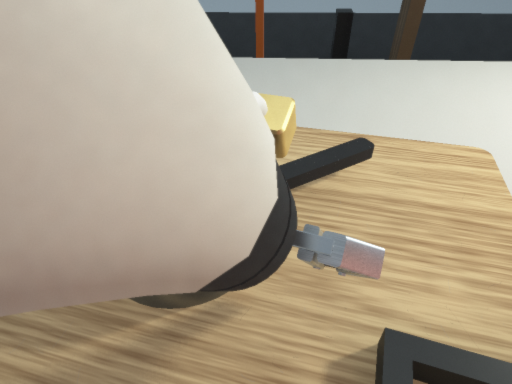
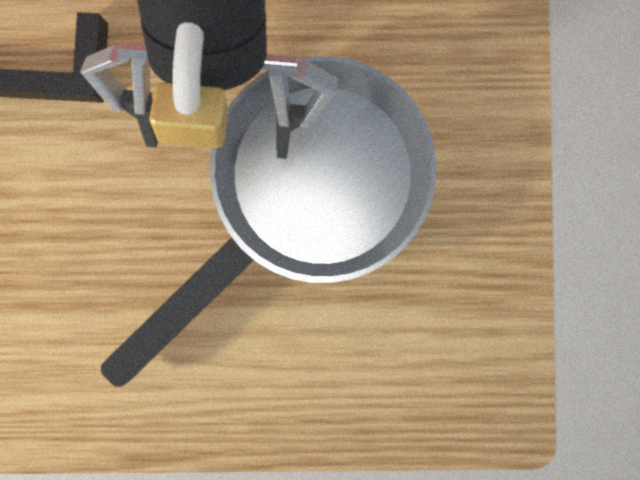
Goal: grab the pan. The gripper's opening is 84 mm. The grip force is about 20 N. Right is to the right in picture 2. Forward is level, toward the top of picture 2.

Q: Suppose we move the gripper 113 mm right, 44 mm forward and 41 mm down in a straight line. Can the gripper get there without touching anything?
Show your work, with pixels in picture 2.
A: Path of the gripper's tip: (217, 146) to (373, 97)
Height above the table: 35 mm to -6 mm
After 60 mm, a finger hits the pan at (386, 83).
Answer: No.
